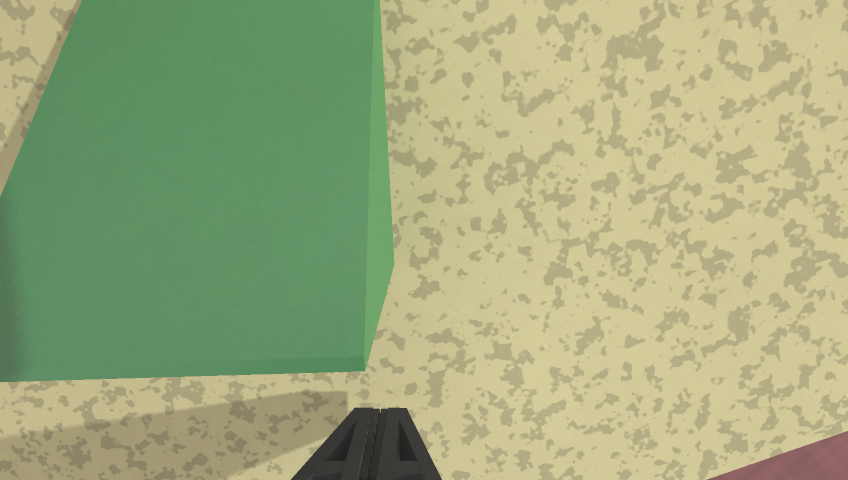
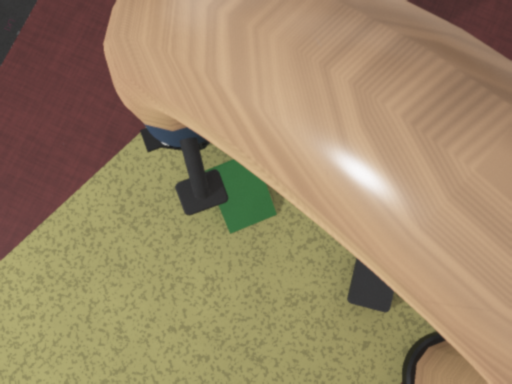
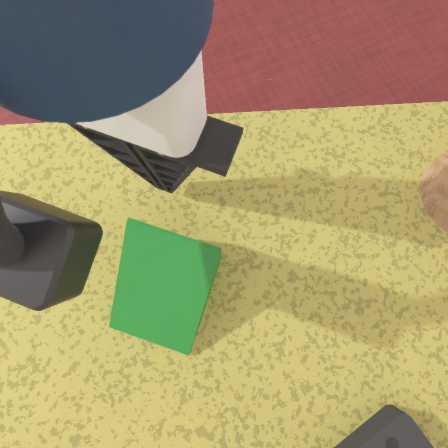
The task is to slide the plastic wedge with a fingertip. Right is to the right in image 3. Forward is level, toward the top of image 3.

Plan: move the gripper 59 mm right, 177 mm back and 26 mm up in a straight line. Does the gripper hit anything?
Yes.
